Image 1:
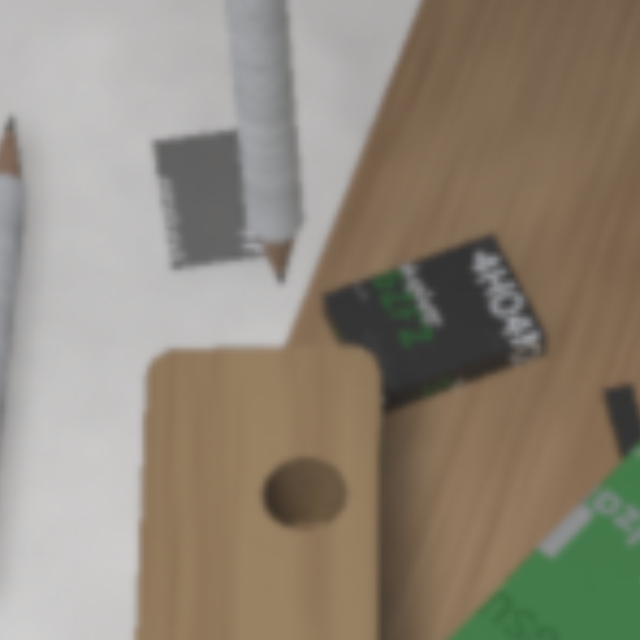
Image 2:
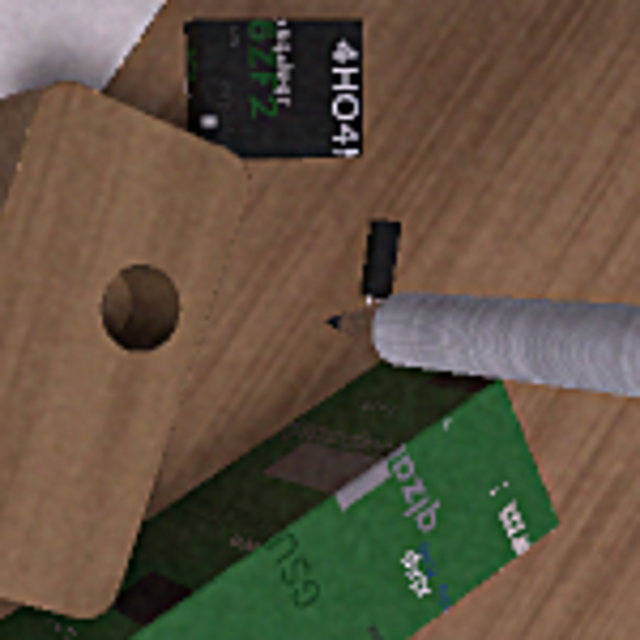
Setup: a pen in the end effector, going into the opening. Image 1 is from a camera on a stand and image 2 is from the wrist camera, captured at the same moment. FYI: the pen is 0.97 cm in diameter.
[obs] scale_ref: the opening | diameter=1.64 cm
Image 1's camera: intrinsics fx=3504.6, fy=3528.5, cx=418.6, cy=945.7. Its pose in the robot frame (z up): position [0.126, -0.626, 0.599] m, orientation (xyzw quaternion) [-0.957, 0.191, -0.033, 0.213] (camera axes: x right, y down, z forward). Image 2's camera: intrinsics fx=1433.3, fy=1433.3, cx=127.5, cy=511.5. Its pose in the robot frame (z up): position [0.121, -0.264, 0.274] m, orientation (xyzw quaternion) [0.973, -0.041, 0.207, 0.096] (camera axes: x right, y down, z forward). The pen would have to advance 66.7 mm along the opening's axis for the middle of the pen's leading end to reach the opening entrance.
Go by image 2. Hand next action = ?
It's lined up and straight, so slide it straight in.
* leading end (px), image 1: [281, 282]
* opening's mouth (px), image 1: [304, 493]
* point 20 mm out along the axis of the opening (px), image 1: [299, 435]
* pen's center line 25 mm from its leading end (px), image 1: [273, 193]
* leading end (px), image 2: [329, 321]
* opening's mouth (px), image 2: [141, 308]
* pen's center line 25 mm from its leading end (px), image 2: [433, 331]
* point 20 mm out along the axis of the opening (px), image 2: [188, 313]
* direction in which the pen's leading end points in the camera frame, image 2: [-0.41, -0.17, 0.90]
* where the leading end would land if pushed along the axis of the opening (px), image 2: [138, 303]
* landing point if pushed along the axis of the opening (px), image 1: [300, 490]
